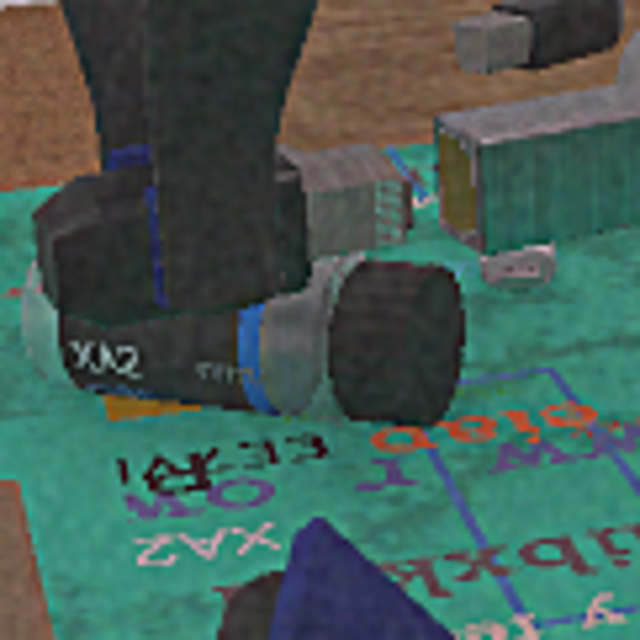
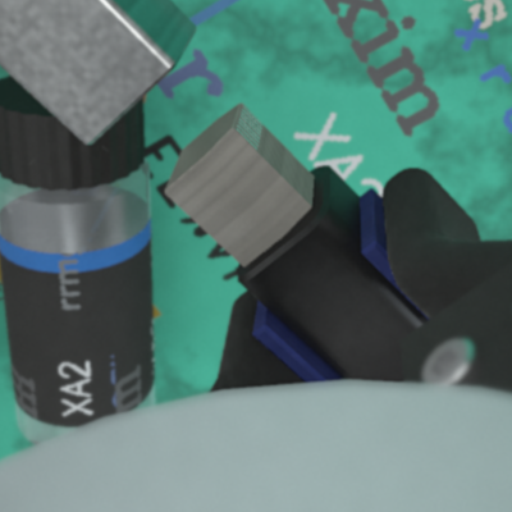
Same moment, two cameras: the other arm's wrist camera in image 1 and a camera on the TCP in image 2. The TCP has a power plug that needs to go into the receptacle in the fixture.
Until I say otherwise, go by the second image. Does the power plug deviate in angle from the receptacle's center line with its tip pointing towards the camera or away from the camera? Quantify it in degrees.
0 degrees
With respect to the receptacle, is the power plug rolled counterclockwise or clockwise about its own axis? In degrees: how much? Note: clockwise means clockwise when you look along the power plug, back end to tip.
0 degrees
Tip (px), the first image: (389, 198)
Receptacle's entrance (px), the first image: (457, 185)
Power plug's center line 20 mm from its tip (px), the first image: (244, 224)
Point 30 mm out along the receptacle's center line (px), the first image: (242, 224)
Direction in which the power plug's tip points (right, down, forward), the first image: [0.89, -0.16, 0.42]
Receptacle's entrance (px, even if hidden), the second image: (145, 85)
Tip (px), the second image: (204, 142)
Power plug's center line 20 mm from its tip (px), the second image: (314, 250)
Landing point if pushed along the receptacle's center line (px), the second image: (145, 85)
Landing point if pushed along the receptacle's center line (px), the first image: (457, 185)
